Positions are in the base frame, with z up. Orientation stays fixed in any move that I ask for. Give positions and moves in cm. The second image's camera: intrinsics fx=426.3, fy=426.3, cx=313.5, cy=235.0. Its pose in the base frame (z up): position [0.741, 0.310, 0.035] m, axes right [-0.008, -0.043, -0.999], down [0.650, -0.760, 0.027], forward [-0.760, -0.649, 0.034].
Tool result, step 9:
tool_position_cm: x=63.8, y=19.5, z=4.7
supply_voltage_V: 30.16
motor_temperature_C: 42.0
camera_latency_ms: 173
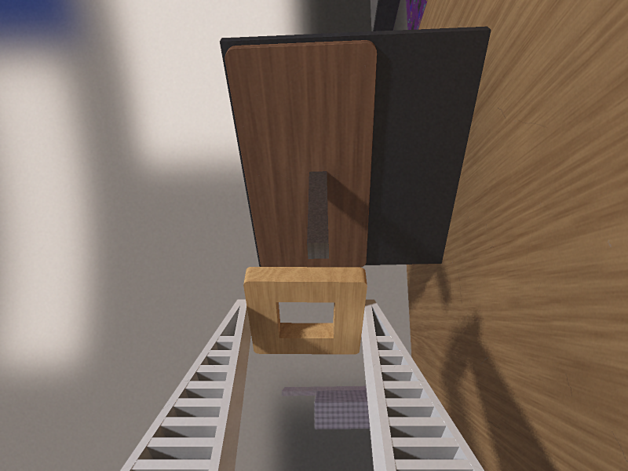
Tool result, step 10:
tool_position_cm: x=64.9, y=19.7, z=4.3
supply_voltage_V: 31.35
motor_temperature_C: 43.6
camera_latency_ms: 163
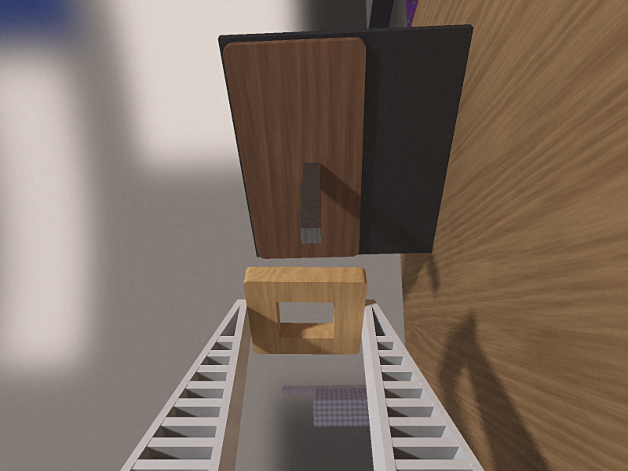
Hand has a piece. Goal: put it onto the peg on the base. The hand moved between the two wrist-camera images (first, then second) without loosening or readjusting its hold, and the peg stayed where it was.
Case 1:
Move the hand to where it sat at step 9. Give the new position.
x=63.8, y=19.5, z=4.7
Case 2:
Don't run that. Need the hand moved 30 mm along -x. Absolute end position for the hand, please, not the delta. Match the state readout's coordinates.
x=61.9, y=19.7, z=4.3
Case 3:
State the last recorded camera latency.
163 ms
